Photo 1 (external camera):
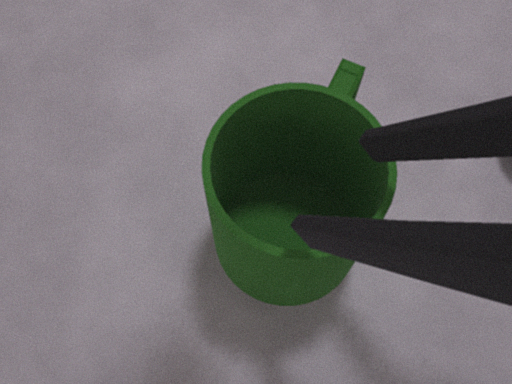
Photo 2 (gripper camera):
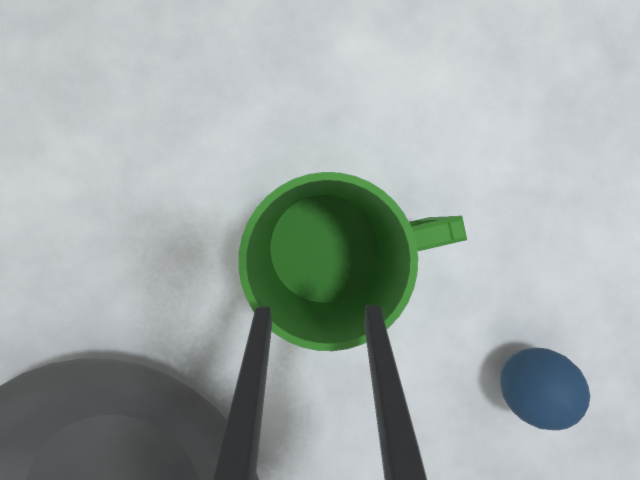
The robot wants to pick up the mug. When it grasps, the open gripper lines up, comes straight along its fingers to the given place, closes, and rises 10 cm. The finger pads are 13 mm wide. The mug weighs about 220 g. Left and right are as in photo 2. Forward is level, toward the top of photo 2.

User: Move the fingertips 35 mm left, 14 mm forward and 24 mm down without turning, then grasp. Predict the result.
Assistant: It's held firmly, and lifts cleanly.

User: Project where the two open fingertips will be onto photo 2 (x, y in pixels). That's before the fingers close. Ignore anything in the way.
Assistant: (202, 274) and (283, 273)

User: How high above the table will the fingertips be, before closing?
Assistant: 79 mm

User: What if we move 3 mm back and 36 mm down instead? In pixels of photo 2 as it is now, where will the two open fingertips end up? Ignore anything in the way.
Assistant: (280, 303) and (355, 302)

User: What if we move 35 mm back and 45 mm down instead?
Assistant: (282, 358) and (353, 357)

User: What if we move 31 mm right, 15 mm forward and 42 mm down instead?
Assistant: (340, 265) and (414, 265)

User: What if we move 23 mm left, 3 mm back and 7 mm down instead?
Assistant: (218, 317) and (308, 316)

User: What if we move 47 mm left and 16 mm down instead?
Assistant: (168, 306) and (254, 305)

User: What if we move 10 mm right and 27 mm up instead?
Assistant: (291, 335) and (406, 334)

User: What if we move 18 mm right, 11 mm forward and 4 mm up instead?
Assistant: (315, 289) and (411, 288)

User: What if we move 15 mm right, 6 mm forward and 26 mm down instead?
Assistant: (309, 288) and (389, 287)
